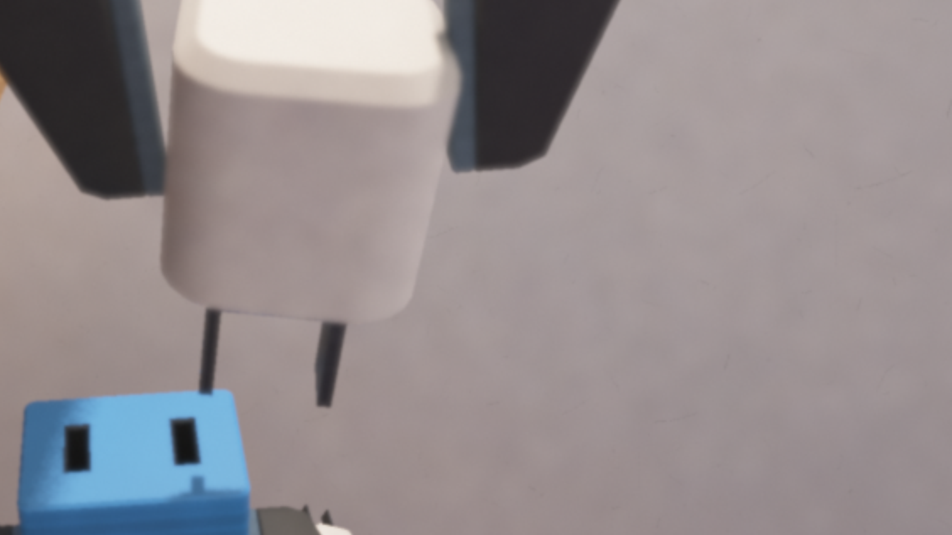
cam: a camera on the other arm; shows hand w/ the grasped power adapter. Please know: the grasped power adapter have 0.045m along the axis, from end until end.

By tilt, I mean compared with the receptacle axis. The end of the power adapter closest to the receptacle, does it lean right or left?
It leans left.

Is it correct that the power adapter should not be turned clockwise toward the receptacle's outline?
Yes

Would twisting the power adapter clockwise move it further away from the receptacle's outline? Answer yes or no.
Yes

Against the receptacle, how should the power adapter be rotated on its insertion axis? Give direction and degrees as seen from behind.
Anticlockwise 8.6°

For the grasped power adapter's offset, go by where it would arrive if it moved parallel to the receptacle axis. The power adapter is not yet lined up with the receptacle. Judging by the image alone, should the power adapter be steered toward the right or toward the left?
Toward the left

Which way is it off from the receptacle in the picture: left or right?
Right

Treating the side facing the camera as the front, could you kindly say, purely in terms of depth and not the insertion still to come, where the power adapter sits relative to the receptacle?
In front of it

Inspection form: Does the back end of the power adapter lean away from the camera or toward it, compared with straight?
The back end leans 5.1° toward the camera.

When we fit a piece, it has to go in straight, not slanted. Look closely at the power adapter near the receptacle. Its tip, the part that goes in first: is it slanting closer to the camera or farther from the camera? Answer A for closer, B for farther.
B

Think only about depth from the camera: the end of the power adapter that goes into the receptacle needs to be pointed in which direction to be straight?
Toward the camera
